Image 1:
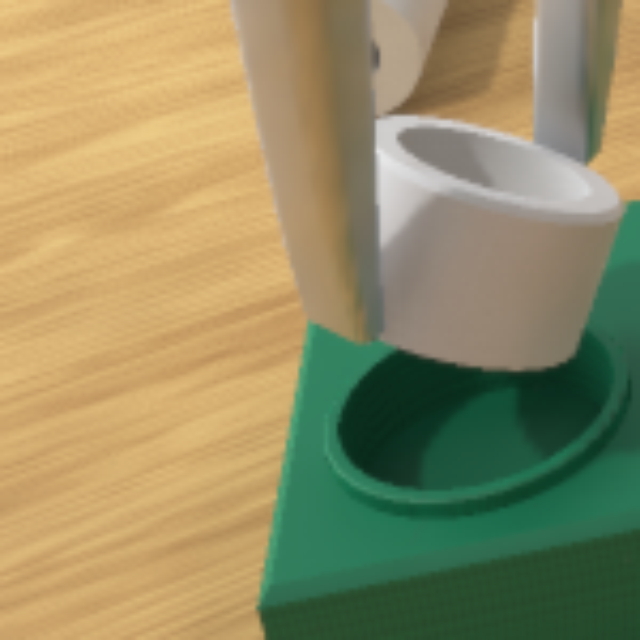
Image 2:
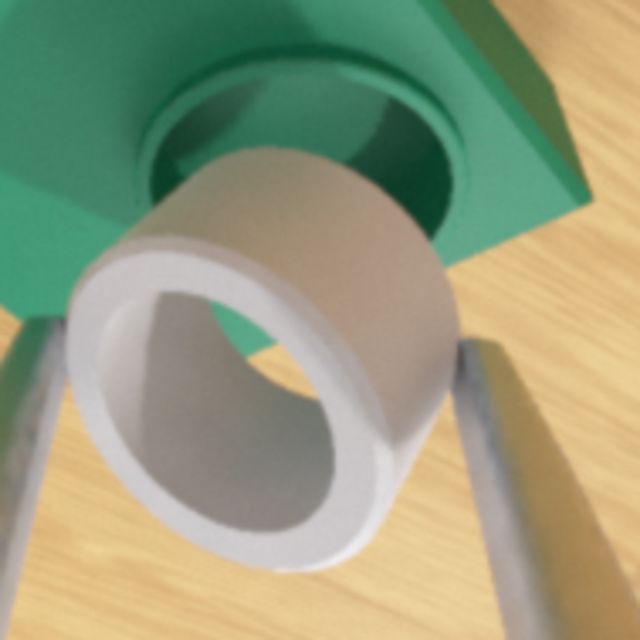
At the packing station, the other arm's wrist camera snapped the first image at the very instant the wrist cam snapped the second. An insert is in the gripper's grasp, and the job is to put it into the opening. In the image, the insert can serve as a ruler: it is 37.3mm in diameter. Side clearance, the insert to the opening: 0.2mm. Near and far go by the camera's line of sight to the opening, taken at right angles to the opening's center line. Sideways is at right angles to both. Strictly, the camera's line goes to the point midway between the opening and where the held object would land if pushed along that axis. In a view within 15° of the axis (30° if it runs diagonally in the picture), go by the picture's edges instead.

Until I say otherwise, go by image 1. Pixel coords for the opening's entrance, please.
(478, 395)

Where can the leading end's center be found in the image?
(445, 309)

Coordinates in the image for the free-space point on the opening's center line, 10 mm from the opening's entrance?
(465, 337)

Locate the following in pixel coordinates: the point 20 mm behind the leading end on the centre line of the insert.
(491, 172)

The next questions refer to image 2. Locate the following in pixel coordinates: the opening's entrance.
(300, 192)

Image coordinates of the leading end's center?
(302, 297)

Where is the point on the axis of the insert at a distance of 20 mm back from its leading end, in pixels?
(216, 404)

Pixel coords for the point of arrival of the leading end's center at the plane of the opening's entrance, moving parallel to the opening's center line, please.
(299, 207)

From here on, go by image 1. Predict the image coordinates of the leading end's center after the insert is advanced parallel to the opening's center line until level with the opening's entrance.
(463, 391)

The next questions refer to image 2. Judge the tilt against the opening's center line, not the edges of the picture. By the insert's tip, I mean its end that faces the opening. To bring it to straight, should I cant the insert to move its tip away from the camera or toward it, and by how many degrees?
Tip toward the camera, 16°

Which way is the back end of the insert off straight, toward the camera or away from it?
Toward the camera, by 16°.

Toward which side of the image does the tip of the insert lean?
Right

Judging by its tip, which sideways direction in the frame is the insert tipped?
Right

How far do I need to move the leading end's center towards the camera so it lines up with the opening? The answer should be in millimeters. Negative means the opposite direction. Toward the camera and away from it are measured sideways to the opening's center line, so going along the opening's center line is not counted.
2.6

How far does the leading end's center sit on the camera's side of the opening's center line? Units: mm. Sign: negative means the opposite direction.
-2.6

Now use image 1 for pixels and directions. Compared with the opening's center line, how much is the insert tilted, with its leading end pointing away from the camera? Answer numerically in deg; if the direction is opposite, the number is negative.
-11

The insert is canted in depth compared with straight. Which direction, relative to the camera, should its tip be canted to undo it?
Away from the camera

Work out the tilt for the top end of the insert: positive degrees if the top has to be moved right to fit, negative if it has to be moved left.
-29°

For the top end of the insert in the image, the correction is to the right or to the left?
left
